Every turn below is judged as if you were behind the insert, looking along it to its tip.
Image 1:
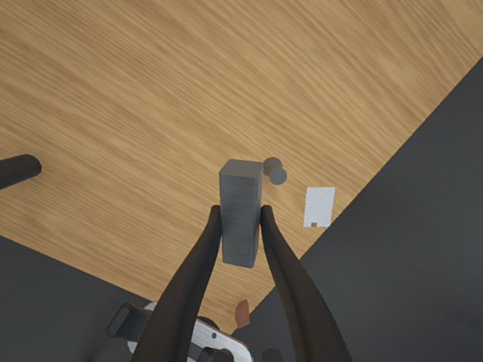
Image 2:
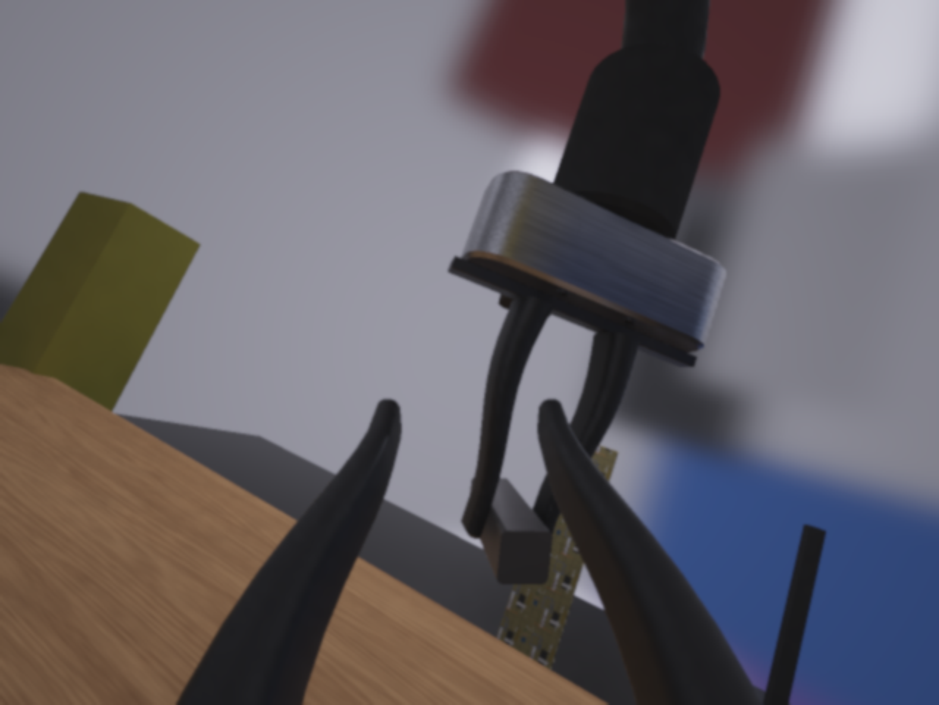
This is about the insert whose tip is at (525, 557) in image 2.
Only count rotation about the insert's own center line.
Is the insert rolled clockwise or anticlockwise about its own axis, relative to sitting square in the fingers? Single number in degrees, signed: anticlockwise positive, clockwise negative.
-14
